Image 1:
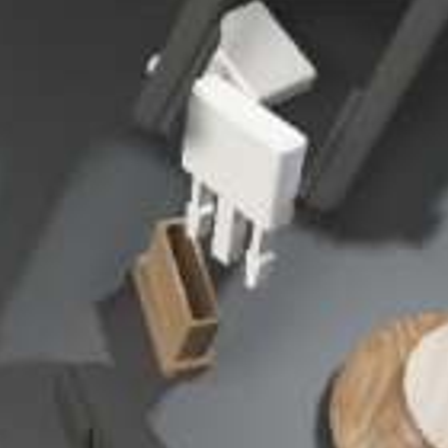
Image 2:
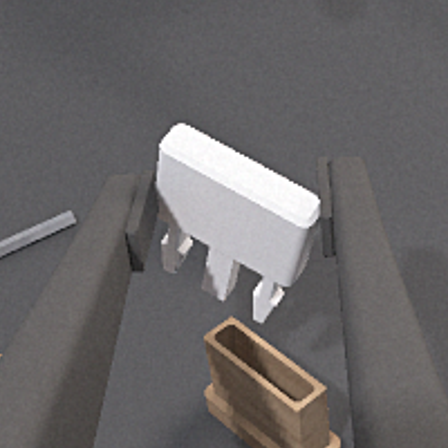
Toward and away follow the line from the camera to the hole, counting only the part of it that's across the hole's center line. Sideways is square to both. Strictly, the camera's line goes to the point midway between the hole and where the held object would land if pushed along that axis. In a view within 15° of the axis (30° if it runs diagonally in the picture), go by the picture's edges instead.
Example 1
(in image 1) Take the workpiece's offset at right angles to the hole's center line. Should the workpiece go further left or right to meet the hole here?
left
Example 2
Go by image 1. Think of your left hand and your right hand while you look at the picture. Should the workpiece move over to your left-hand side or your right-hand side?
It should move over to the left-hand side.
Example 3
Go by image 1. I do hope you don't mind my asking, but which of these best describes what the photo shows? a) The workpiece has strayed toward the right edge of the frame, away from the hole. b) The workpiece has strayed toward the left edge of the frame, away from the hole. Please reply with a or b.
a
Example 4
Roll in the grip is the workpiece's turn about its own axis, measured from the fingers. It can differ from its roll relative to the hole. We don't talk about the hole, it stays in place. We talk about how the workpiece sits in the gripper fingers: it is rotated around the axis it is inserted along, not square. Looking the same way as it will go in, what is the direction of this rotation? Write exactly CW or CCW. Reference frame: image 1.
CW
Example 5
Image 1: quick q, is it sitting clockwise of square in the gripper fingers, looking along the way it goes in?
yes
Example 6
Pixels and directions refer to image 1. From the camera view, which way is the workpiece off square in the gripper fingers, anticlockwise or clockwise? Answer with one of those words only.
clockwise
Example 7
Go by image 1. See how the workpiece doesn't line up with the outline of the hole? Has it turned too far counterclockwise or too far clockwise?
counterclockwise
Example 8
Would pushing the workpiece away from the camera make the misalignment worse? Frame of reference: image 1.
No
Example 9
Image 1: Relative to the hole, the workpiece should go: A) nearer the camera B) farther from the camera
B
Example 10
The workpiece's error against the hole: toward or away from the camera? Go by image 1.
Toward
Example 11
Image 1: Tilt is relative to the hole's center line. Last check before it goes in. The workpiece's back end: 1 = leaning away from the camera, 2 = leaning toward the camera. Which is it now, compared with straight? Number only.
1
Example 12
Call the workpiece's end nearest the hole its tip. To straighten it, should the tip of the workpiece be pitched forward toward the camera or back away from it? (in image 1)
The tip should be pitched back away from the camera.
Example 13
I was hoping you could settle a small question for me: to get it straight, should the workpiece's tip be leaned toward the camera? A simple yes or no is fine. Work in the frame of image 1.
No
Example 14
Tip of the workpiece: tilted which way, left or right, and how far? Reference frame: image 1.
12° to the right
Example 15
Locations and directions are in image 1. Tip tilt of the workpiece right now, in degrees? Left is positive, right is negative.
-12°
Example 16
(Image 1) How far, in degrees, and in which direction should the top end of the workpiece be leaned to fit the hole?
12° to the right
